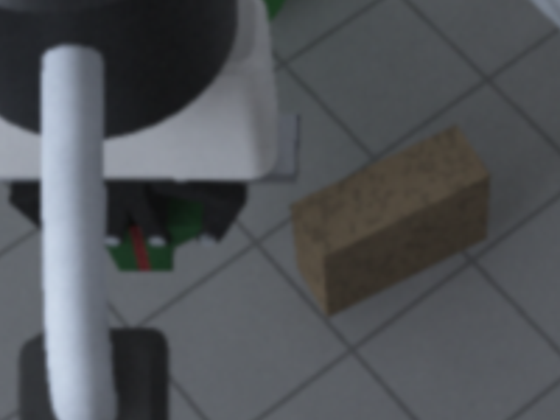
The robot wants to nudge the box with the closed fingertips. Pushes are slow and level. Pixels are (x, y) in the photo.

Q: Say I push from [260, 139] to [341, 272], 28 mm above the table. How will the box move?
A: It slides, and turns counterclockwise by about 60° (seen from above).
